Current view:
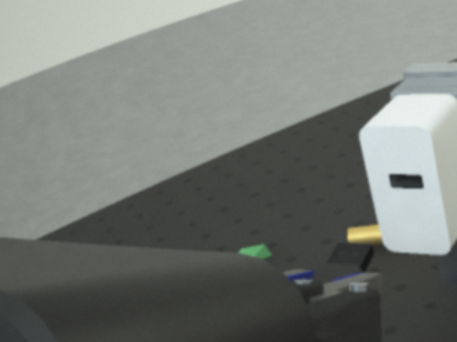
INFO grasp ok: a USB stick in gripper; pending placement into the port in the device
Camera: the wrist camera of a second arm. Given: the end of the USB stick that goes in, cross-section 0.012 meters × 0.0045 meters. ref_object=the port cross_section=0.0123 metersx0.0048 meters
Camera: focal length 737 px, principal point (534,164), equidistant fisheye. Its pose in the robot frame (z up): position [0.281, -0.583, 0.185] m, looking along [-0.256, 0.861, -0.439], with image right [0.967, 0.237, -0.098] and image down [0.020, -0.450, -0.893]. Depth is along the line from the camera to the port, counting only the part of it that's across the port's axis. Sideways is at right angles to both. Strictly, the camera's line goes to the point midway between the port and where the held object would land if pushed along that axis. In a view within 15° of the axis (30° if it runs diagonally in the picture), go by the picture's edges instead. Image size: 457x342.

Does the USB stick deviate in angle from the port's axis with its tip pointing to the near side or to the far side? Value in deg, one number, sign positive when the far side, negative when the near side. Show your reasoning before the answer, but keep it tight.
If it were straight, the USB stick would be seen about 44° from end-on
It's seen about 46° from end-on
Its back end leans 46 - 44 = 2° to the far side, so its tip points to the near side
Final answer: -2

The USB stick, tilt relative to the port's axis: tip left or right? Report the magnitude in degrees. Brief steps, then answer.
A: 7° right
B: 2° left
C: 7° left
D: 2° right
Tip at (356,247)
10 mm back along its center line: (345,268)
If it were straight, that would be at (342,265)
The difference has a component of 4.0 px right
At about 3.24 px/mm, that's 4.0 / 3.24 = 1.2 mm
Its back end leans asin(1.2 / 10) = 7° that way, so its tip points left
Final answer: C

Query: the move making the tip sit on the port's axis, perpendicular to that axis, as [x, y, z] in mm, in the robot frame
[-0.7, 0.0, 0.6]

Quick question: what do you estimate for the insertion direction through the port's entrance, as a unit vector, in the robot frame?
[0.00, 1.00, 0.00]

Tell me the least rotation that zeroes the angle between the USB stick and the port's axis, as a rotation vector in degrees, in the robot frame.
[-7, 0, -3]

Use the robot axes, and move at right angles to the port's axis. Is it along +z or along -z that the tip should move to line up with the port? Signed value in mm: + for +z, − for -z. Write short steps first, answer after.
Move right ≈ -0.9 mm, along [0.72, 0.00, -0.69]
Move to the far side ≈ 0.0 mm, along [-0.69, 0.00, -0.72]
z: -0.9 × -0.69 + 0.0 × -0.72 = 0.6 mm
Final answer: 0.6

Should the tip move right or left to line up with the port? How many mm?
left, 0.9 mm

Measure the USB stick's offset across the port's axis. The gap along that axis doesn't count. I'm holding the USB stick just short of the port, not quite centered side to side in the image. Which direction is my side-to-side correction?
Leftward.

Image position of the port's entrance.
(406,181)

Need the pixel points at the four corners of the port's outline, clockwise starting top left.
(389,175), (420,176), (422,187), (392,186)

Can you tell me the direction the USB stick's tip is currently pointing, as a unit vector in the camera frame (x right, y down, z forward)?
[0.17, -0.55, 0.82]

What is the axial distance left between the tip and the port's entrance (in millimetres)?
44.1 mm

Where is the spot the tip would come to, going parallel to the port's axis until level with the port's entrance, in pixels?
(408,182)
